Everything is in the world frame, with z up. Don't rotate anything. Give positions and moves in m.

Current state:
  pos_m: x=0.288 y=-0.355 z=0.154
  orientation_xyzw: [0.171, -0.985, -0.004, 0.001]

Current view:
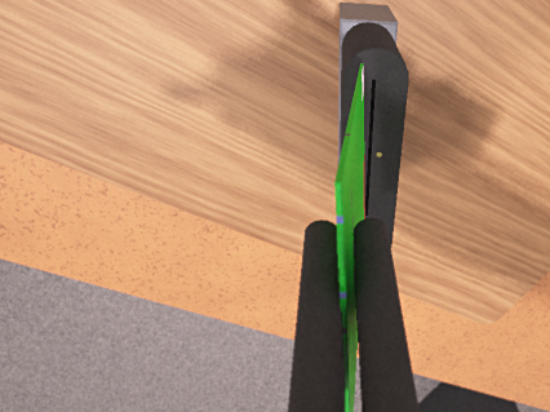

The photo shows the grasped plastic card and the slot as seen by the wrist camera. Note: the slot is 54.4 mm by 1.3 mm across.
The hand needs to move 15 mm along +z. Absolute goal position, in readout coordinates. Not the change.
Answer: x=0.288 y=-0.355 z=0.169
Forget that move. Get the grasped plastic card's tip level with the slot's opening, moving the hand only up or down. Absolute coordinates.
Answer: x=0.288 y=-0.355 z=0.145
